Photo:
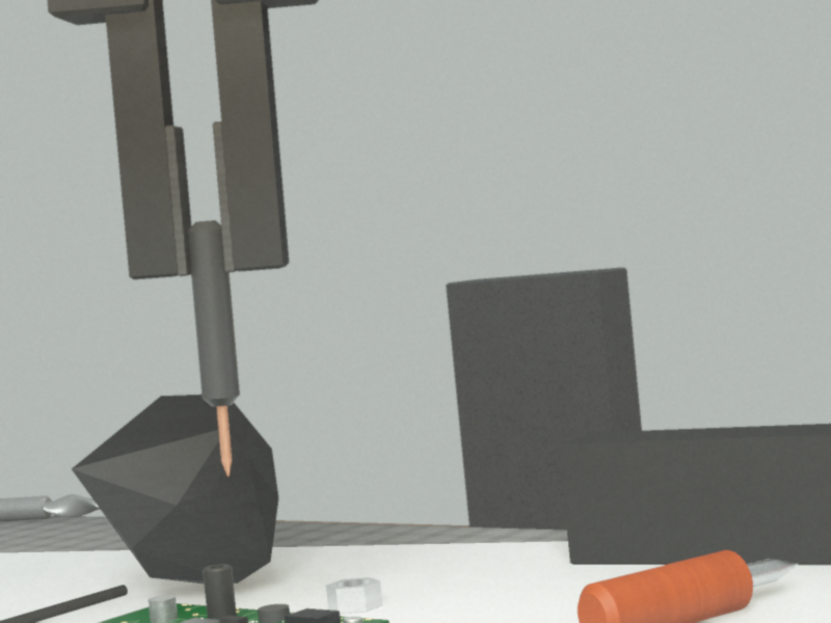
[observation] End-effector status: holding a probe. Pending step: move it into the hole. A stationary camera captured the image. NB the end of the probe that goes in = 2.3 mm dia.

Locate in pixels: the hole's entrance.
(217, 567)
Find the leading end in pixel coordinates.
(228, 475)
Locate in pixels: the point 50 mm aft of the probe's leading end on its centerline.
(208, 250)
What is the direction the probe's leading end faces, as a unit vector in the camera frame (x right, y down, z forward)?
[0.08, 0.99, 0.07]
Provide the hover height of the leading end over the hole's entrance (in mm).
20 mm
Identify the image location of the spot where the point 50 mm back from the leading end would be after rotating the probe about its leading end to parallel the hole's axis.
(204, 250)
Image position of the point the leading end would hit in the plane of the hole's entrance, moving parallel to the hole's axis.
(237, 564)
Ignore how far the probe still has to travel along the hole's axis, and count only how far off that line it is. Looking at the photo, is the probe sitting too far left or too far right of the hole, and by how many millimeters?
Too far right, 4 mm
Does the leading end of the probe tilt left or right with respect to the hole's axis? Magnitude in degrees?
Left, 0.8°
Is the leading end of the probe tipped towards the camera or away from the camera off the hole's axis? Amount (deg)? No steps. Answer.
Away, 1.8°
